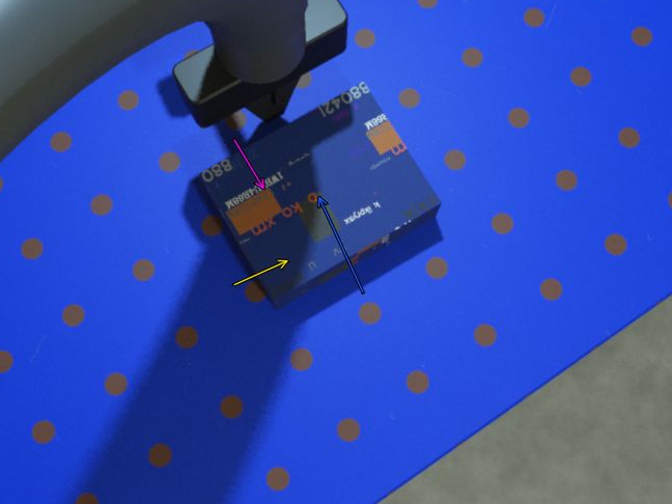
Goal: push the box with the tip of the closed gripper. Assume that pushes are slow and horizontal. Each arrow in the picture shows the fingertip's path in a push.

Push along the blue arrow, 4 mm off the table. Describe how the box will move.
It slides along with almost no turn.

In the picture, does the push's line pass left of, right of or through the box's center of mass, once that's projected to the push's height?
Through it

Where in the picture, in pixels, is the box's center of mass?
(320, 195)

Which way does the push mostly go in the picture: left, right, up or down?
up

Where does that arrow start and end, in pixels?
From (363, 292) to (319, 197)
